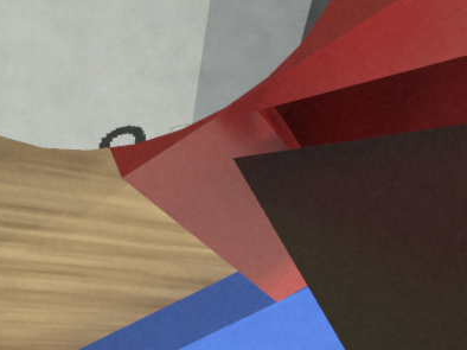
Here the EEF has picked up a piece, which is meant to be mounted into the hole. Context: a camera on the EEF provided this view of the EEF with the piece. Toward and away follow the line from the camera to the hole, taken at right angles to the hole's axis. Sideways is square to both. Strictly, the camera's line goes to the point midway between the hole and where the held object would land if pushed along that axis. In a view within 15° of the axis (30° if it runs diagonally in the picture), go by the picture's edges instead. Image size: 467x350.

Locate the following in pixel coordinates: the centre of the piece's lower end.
[390, 214]

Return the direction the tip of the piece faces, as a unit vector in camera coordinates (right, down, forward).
[-0.14, -0.43, 0.89]

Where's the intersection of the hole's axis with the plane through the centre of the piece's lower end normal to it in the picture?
[438, 188]

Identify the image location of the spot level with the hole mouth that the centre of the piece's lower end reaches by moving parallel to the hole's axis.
[355, 163]

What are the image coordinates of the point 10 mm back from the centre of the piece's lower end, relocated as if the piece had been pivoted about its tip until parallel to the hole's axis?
[447, 295]

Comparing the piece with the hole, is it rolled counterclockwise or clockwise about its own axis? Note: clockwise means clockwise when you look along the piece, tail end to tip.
clockwise

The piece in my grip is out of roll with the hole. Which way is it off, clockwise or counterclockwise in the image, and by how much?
Clockwise, by 3°.

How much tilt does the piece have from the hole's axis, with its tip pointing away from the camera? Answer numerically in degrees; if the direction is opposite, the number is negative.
19

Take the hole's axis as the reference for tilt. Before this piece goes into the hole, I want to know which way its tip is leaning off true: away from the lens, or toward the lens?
Away from the lens
